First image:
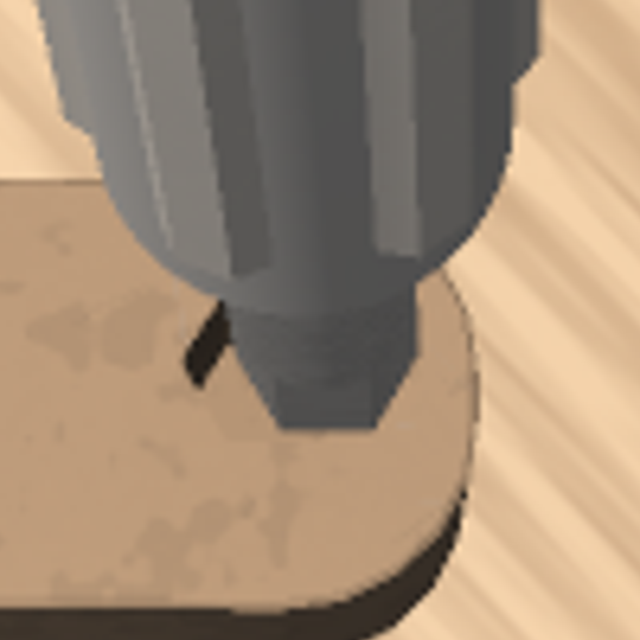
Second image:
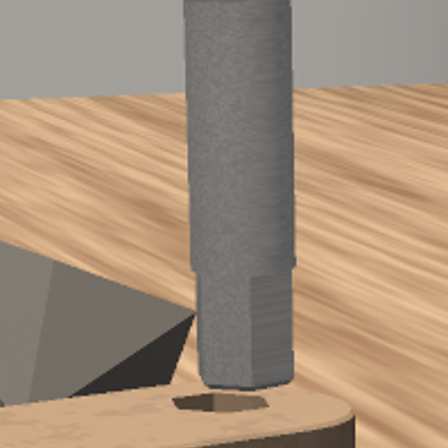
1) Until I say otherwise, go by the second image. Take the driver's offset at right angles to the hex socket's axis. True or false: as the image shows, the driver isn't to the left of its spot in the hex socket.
True
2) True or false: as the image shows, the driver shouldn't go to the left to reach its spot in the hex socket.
False
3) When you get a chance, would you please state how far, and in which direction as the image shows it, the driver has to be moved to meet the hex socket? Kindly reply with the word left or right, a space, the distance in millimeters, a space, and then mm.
left 2.1 mm
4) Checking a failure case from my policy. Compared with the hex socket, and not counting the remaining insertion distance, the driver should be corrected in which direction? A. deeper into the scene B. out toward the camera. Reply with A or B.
B
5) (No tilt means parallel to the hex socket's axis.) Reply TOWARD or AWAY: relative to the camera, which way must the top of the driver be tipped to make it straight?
AWAY
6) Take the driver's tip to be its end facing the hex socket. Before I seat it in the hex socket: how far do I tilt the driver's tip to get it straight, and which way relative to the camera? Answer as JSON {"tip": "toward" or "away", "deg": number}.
{"tip": "toward", "deg": 1.7}
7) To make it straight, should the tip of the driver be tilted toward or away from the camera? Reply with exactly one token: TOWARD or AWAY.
TOWARD
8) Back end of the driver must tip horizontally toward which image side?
Right
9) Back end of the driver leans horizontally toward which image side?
Left
